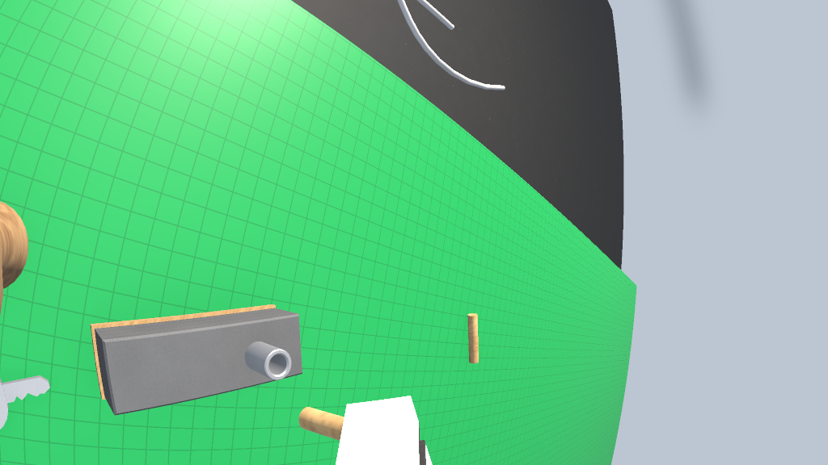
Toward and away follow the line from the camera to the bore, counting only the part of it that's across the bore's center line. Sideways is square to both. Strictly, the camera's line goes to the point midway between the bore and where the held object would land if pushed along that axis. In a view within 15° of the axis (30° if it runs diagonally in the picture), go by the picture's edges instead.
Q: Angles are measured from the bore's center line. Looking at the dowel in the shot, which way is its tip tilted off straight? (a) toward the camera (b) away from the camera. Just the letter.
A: a
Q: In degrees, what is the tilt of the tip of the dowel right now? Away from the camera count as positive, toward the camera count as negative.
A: -8°
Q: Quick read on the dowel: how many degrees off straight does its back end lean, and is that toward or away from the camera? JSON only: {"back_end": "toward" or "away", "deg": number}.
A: {"back_end": "away", "deg": 8}
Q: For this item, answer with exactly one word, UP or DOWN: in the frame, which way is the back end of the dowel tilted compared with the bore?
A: UP
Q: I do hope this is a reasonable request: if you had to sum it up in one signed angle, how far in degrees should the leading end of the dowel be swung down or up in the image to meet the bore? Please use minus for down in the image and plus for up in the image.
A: +7°
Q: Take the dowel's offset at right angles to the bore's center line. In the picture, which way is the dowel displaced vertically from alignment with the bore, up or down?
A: Down
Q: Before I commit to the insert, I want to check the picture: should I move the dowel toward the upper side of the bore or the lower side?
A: Move it toward the upper side in the picture.
